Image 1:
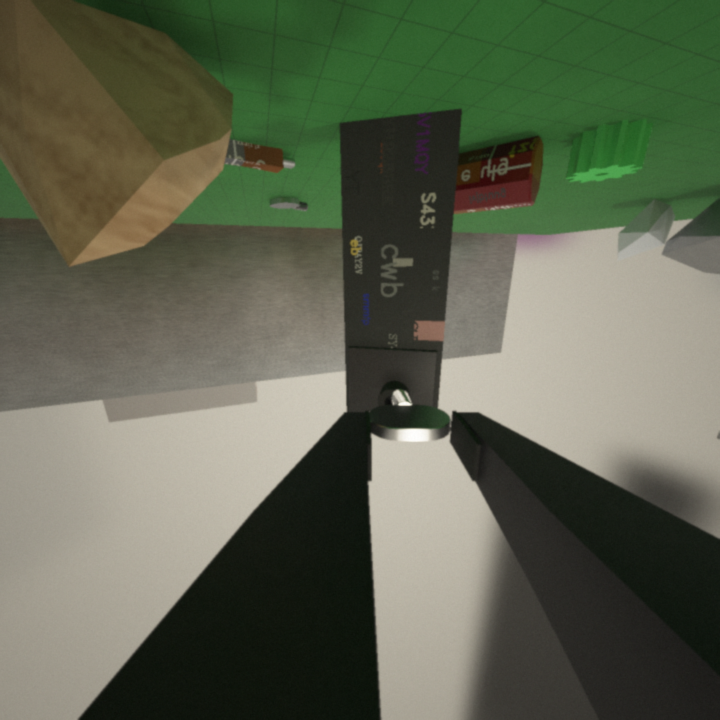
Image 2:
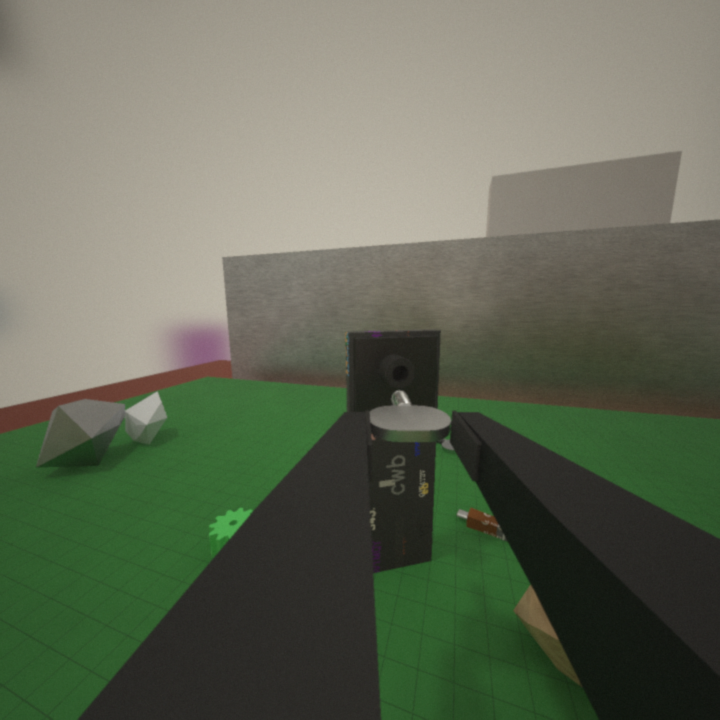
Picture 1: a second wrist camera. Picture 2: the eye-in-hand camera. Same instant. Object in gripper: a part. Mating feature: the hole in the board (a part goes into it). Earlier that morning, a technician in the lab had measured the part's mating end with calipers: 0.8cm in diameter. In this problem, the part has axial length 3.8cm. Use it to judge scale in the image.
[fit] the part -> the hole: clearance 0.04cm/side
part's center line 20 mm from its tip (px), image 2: (405, 415)
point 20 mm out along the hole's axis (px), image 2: (416, 383)
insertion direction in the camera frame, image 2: [-0.22, -0.17, 0.96]
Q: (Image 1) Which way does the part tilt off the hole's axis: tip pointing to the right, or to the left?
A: left
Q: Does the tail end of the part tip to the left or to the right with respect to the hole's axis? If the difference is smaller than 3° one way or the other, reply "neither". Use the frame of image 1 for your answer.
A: right
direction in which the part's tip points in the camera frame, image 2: [0.00, -0.24, 0.97]
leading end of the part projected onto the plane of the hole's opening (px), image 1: (401, 387)
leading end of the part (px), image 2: (399, 398)
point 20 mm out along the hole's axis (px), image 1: (387, 422)
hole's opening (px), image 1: (392, 403)
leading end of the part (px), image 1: (399, 396)
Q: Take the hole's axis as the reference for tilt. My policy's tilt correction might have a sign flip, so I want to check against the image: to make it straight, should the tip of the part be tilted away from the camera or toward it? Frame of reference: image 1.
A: The tip should be tilted toward the camera.
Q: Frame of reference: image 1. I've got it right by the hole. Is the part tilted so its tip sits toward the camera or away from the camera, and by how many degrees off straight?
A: Tip away from the camera, 6°
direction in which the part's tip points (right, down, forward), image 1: [0.00, -0.24, 0.97]
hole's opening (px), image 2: (400, 373)
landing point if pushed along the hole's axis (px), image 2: (391, 391)
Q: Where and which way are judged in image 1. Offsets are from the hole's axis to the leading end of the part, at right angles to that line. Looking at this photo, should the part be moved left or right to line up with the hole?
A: It should be moved left.
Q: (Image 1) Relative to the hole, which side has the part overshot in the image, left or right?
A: Right
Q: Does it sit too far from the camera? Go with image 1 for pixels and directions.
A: No.
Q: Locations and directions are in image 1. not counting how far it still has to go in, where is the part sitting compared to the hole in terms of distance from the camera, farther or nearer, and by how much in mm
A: nearer, 10.0 mm
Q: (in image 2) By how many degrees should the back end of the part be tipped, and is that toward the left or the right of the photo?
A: 13°, toward the right.
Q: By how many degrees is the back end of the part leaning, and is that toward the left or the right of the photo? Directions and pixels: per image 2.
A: 13°, toward the left.
